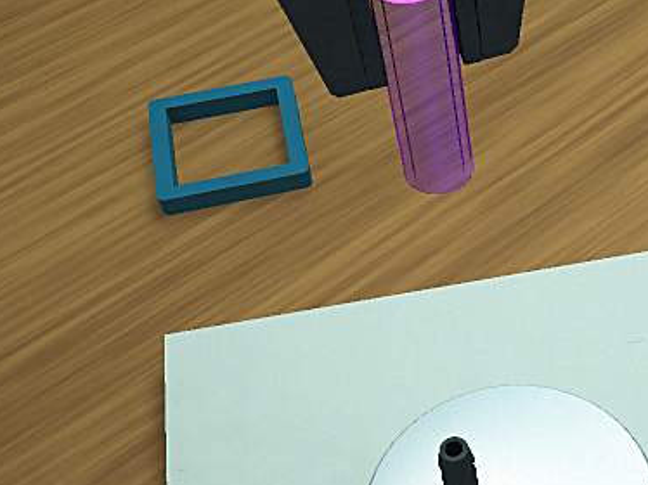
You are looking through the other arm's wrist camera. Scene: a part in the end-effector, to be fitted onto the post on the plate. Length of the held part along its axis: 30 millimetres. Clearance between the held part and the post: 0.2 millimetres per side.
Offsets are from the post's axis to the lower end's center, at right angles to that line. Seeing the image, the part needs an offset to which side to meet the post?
The left

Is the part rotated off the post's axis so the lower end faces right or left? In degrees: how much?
0 deg

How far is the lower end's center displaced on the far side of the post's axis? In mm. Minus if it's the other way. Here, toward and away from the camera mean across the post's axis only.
4.9
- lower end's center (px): (439, 170)
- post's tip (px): (453, 448)
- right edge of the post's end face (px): (468, 446)
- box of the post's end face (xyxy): [439, 436, 468, 461]
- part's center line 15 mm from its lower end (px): (424, 82)
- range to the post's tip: 20.9 cm
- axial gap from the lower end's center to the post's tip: 59.6 mm
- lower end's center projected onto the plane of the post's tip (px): (480, 418)
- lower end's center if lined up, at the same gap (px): (403, 203)
